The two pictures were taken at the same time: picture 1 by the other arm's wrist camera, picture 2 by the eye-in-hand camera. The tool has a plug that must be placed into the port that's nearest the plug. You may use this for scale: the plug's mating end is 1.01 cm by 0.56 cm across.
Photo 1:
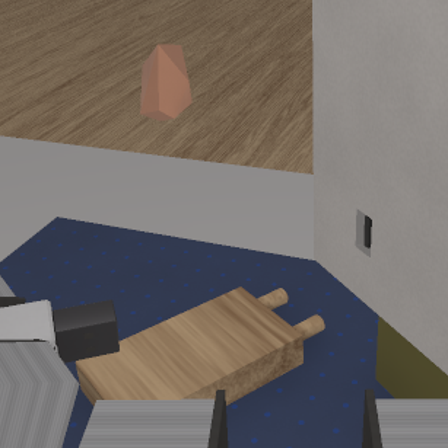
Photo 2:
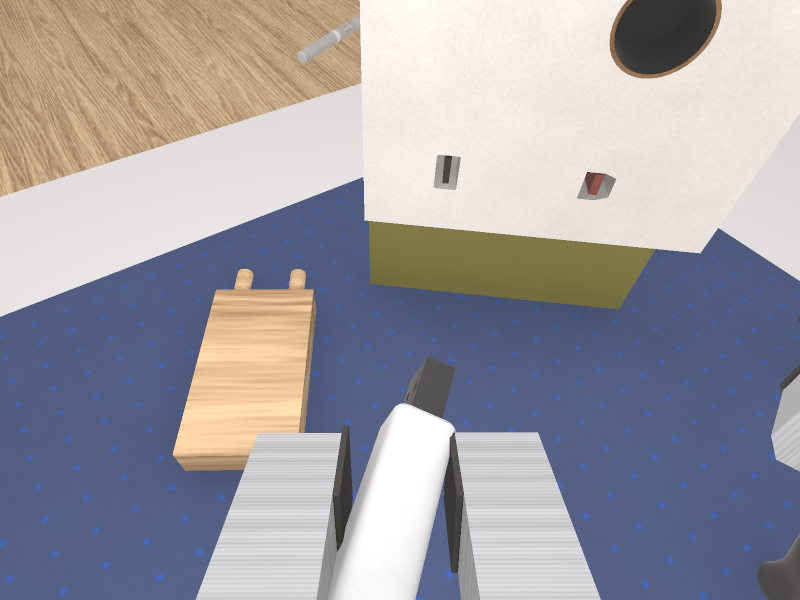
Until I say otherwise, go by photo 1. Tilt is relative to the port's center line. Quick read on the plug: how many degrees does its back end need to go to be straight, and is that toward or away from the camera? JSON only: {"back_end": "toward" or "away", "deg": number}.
{"back_end": "toward", "deg": 7}
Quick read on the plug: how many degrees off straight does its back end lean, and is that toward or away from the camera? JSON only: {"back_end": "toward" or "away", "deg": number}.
{"back_end": "away", "deg": 7}
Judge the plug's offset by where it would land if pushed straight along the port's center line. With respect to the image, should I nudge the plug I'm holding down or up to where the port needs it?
up
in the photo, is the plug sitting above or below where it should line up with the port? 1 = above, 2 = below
2
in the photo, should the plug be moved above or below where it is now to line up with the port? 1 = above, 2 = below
1
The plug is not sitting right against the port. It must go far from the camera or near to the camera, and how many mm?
Near to the camera, by 1.1 mm.
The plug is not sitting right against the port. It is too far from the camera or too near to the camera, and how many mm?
Too far from the camera, by 1.1 mm.
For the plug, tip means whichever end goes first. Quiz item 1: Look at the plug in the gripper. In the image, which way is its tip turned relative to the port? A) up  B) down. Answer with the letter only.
B
